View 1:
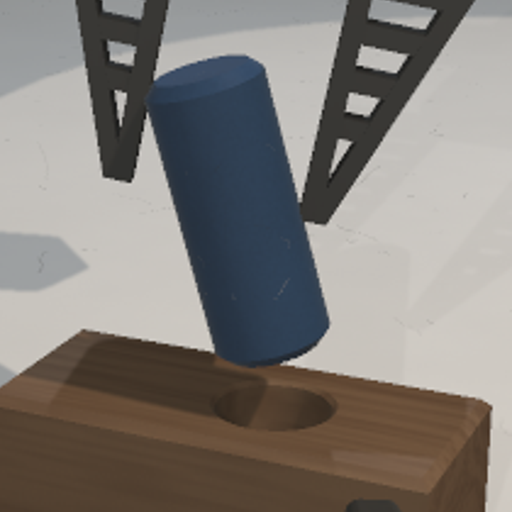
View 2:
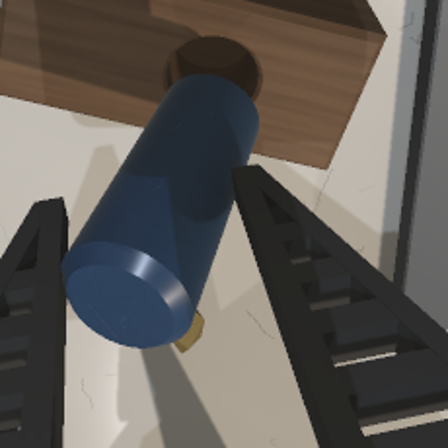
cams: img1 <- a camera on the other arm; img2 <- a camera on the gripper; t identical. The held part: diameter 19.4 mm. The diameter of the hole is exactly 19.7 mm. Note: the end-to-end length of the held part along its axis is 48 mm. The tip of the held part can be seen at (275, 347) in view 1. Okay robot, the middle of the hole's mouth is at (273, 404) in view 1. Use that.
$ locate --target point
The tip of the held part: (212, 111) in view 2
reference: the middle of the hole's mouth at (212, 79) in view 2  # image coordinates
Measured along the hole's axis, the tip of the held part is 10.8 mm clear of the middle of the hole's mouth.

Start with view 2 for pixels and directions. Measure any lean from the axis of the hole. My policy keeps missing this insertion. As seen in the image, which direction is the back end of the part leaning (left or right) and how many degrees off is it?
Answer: Left, 14.9 degrees
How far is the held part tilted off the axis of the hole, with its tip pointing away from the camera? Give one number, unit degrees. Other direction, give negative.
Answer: -1.6
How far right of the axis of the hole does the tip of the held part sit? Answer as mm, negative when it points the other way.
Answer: 0.2
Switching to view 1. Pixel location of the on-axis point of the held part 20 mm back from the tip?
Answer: (244, 234)
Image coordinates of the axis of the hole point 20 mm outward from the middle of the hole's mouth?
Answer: (275, 291)
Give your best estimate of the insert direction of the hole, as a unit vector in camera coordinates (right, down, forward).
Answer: [0.01, 0.94, 0.33]
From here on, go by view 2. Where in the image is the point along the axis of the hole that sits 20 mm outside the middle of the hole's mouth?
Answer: (211, 133)
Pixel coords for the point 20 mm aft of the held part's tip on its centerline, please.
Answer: (182, 175)
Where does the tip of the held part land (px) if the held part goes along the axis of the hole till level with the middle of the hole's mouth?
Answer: (213, 83)
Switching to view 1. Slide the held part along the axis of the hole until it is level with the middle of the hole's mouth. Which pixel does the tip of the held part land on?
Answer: (273, 407)
